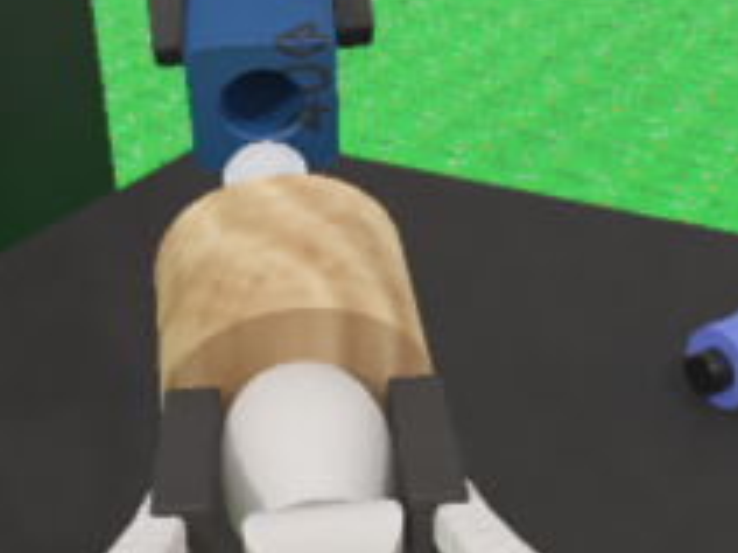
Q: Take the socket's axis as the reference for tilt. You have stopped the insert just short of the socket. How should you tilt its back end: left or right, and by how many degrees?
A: Left, 4°
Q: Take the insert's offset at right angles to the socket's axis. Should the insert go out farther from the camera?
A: No
